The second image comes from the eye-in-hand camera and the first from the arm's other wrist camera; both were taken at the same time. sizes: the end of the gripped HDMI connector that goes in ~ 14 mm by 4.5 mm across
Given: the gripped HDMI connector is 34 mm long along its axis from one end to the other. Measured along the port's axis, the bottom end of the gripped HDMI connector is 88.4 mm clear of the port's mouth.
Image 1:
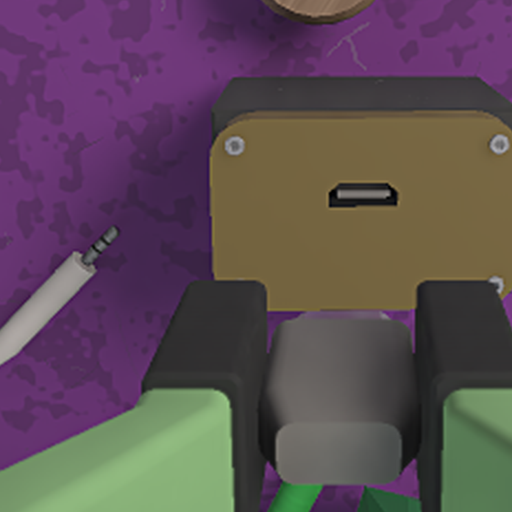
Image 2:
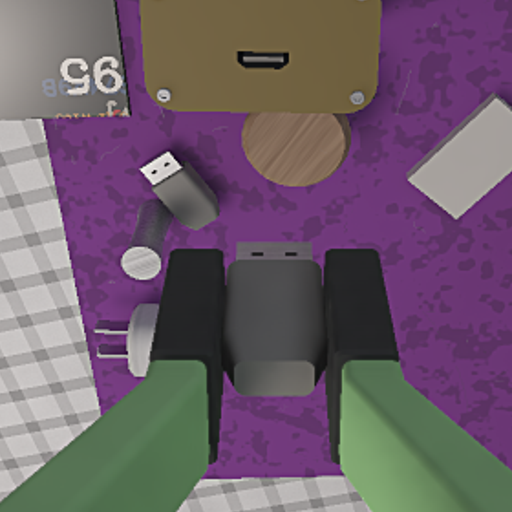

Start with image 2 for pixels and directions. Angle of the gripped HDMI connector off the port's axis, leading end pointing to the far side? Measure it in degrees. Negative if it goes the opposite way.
2
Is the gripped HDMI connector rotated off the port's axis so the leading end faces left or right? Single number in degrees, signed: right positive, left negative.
-2
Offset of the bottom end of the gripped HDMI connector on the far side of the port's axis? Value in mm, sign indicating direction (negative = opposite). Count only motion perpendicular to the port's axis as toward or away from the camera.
2.1
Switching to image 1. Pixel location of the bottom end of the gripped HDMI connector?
x=343, y=326
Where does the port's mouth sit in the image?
x=363, y=194
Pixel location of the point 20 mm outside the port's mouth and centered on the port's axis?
x=367, y=217
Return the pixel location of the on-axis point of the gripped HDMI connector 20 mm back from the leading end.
x=340, y=391
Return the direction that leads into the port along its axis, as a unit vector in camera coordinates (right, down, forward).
[-0.04, -0.25, 0.97]
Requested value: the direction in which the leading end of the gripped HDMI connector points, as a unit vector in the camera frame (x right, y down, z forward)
[0.00, -0.28, 0.96]
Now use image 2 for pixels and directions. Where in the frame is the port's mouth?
x=263, y=60
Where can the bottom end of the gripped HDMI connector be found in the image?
x=274, y=251
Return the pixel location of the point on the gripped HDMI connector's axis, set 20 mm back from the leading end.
x=274, y=318
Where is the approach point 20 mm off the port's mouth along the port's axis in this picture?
x=259, y=89
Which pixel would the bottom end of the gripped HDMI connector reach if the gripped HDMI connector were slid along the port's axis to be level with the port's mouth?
x=285, y=69
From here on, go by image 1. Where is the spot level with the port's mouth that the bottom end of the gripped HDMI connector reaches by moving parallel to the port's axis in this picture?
x=333, y=183
